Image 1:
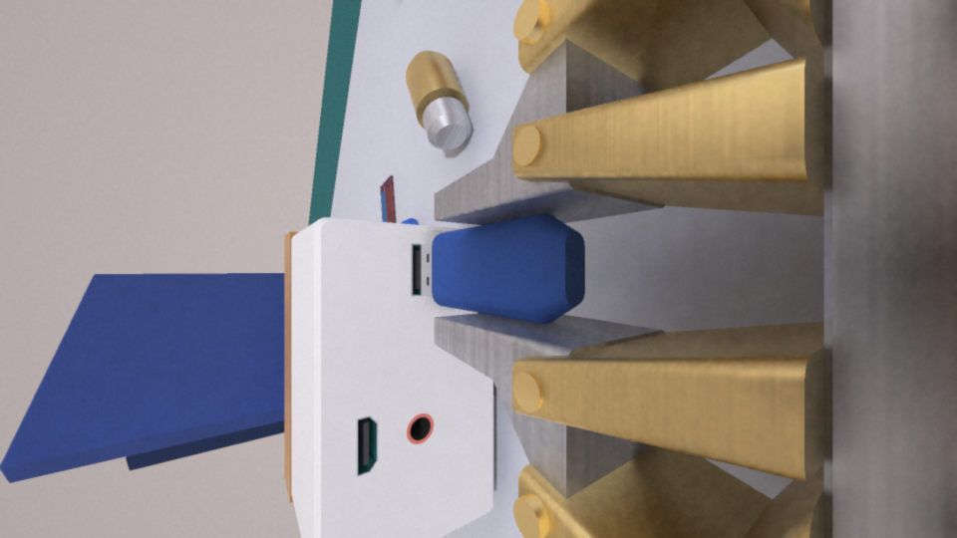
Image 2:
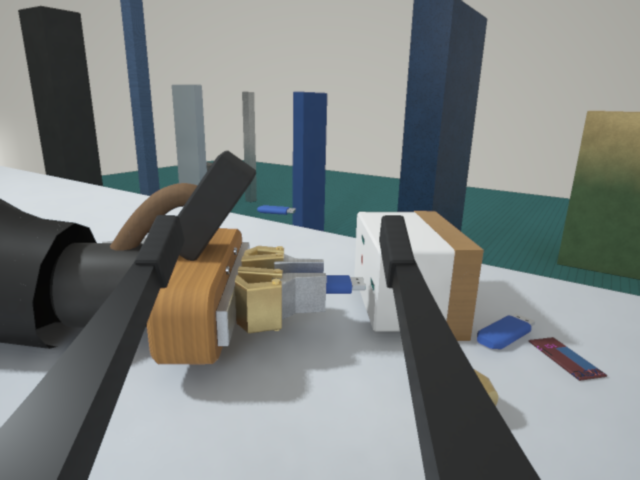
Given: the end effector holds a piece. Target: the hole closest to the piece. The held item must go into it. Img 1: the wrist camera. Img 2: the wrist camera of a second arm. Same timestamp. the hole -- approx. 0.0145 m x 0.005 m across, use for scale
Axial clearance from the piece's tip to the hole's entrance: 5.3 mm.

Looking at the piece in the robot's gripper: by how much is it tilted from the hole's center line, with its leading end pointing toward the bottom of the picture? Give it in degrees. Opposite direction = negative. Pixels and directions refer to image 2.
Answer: 0

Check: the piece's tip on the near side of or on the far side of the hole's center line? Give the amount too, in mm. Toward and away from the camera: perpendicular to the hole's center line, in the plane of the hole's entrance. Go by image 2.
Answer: 0 mm

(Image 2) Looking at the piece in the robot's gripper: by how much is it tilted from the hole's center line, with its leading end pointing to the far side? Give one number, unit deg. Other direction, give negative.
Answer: 0

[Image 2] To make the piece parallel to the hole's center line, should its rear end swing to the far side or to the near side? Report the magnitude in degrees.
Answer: 0 degrees
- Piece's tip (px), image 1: (428, 269)
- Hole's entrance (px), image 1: (420, 269)
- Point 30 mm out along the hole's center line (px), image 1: (480, 269)
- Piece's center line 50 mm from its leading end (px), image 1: (574, 268)
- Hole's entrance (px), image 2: (372, 284)
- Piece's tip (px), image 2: (364, 284)
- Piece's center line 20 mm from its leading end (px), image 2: (333, 284)
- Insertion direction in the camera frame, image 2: [1.00, 0.00, 0.06]
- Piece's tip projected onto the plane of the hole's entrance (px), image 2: (372, 284)
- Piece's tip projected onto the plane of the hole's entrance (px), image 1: (419, 269)
